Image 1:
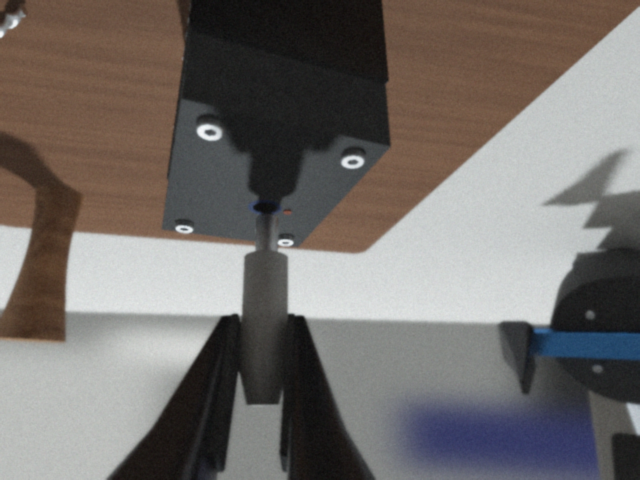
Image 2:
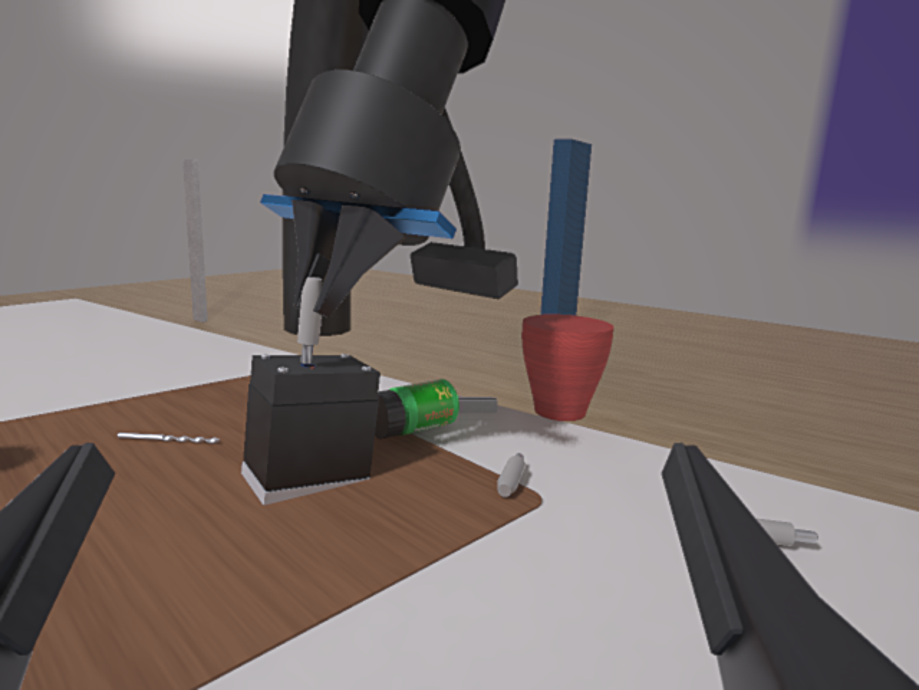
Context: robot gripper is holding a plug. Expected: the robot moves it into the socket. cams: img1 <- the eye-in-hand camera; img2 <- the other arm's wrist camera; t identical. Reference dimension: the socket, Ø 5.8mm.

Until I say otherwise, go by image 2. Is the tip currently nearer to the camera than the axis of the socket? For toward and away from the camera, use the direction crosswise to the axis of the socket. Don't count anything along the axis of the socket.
Yes
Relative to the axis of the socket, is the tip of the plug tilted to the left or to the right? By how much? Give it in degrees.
0.4° left
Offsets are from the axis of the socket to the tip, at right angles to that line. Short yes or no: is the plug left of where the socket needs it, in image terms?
Yes
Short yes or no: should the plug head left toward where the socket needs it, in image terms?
No
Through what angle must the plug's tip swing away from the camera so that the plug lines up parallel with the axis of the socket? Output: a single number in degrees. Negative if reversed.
-0.5
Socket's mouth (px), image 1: (264, 207)
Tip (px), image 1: (267, 215)
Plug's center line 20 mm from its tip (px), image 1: (265, 295)
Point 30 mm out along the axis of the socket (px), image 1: (259, 331)
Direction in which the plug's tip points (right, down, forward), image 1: [-0.02, -0.92, 0.38]
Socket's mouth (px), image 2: (308, 365)
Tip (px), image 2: (306, 363)
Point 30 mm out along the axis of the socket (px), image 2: (313, 307)
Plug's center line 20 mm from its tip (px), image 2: (309, 325)
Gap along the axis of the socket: 0.0012 m
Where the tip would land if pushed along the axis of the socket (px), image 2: (305, 366)
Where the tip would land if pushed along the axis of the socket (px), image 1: (267, 211)
